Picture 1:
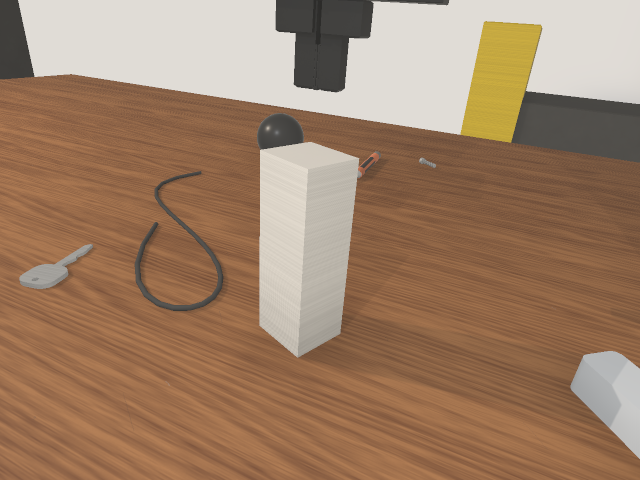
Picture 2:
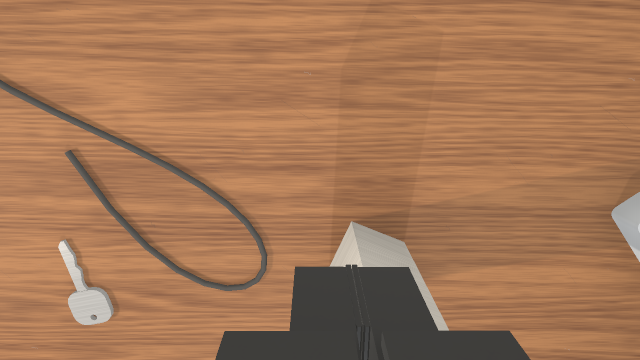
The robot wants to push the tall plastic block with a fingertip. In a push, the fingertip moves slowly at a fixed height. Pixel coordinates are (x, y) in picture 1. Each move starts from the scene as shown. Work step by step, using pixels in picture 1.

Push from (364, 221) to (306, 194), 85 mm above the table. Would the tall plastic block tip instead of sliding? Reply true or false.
Center of mass: (304, 250)
The push is 85 mm up, and the edge of the base is 18 mm past the center of mass.
Tipping takes table friction over about 0.2, and most tables have more.
Answer: true

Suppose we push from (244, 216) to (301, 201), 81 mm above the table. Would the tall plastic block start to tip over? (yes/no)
Center of mass: (304, 250)
The push is 81 mm up, and the edge of the base is 16 mm past the center of mass.
Tipping takes table friction over about 0.2, and most tables have more.
Answer: yes
